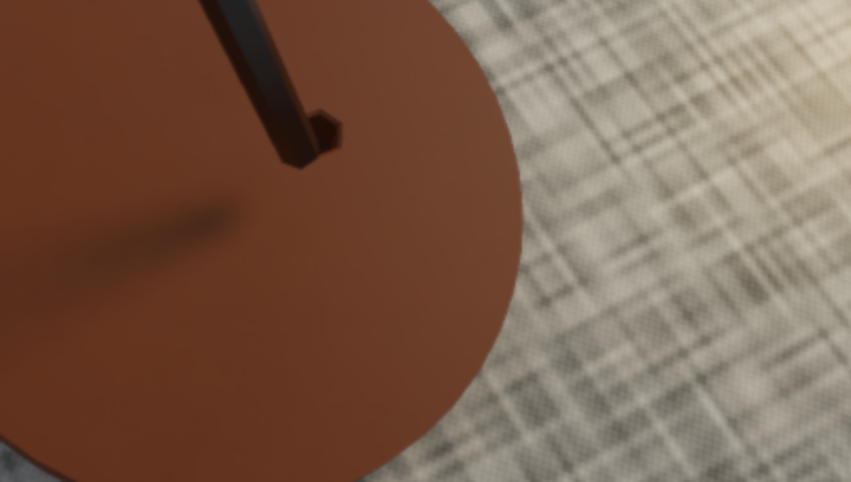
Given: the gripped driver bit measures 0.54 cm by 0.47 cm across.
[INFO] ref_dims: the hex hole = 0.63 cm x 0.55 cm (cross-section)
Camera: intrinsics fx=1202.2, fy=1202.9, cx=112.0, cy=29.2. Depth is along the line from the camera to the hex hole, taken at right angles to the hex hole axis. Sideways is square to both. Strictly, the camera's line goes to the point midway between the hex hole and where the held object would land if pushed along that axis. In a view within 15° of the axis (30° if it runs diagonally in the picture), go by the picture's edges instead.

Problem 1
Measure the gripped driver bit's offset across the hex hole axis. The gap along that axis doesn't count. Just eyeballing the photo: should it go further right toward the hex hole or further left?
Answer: It should go further right.
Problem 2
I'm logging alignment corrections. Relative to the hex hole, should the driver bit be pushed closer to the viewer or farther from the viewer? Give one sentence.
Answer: It should be pushed farther from the viewer.
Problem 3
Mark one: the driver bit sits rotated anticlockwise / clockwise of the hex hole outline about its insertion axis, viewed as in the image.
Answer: anticlockwise
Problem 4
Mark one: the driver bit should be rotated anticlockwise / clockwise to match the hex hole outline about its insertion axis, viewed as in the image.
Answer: clockwise
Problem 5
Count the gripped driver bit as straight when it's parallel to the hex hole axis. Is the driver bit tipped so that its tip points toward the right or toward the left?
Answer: Its tip points toward the right.
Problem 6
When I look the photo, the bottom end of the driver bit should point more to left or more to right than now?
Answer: left
